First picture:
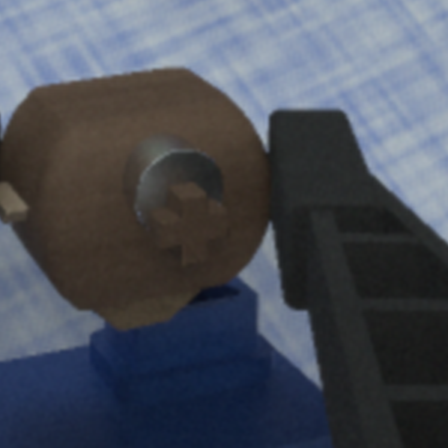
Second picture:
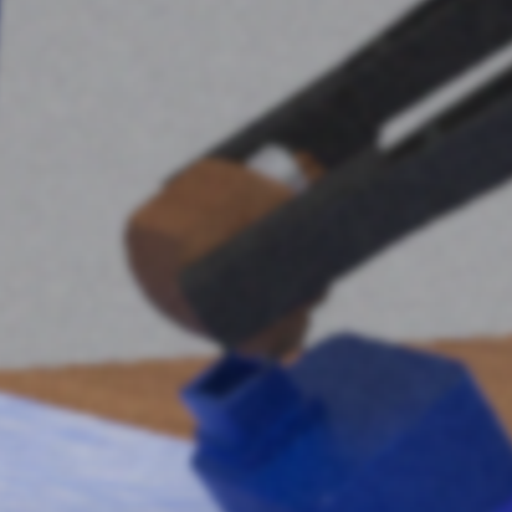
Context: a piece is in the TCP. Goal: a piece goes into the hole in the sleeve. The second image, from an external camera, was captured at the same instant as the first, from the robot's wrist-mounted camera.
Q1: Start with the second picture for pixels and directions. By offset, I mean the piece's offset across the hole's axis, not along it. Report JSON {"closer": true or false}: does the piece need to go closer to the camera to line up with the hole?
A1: {"closer": false}
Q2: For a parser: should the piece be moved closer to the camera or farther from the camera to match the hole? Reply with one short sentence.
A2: It should be moved farther from the camera.
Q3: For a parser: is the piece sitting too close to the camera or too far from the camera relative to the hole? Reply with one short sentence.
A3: It is too close to the camera.
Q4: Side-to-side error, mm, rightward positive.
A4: 9.3 mm
